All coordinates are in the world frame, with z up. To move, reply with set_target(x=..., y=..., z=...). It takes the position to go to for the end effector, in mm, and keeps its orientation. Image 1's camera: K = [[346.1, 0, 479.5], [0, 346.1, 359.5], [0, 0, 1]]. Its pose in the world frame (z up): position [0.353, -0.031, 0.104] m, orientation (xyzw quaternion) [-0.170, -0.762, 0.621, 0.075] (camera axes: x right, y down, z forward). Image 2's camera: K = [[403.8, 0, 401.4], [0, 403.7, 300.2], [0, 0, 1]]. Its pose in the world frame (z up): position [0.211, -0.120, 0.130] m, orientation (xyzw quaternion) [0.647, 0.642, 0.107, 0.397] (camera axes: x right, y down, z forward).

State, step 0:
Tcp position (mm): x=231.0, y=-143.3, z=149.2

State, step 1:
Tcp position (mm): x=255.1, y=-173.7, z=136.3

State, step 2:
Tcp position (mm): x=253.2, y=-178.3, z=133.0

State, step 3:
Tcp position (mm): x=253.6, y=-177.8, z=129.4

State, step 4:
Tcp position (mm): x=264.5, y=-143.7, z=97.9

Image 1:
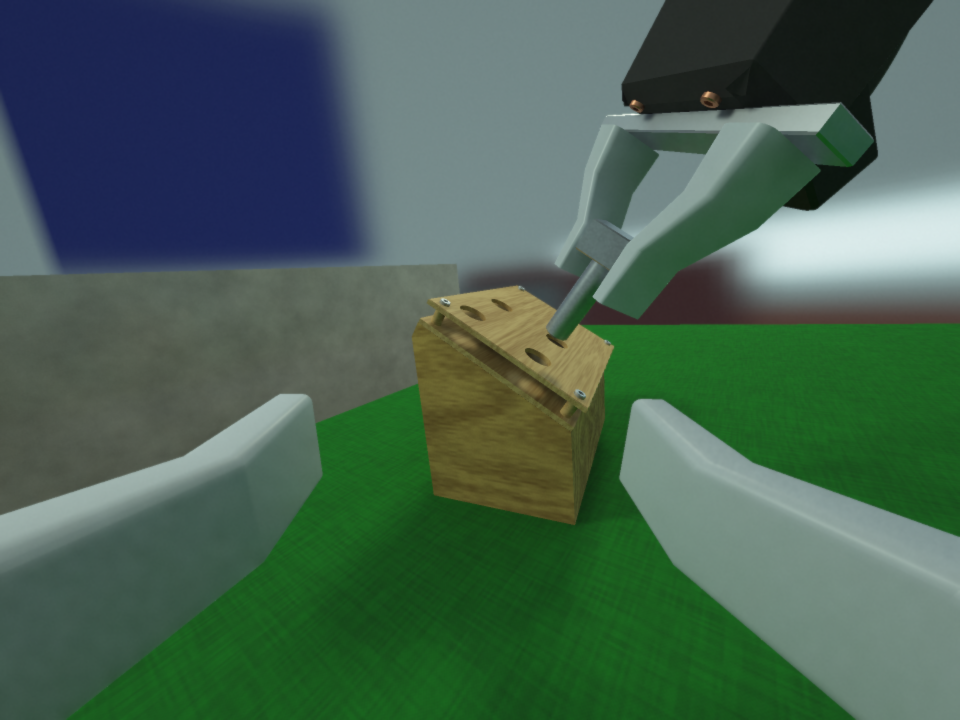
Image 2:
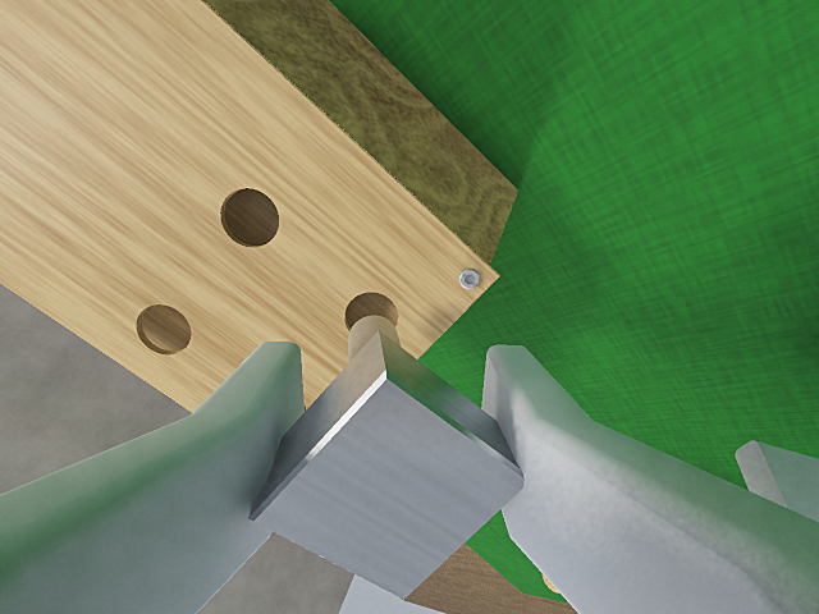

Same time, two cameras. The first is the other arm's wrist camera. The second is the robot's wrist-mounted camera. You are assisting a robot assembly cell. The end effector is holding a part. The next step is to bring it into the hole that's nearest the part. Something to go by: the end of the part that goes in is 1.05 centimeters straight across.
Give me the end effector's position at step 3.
x=253.6, y=-177.8, z=129.4
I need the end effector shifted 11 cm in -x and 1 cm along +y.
set_target(x=154.5, y=-133.7, z=97.9)
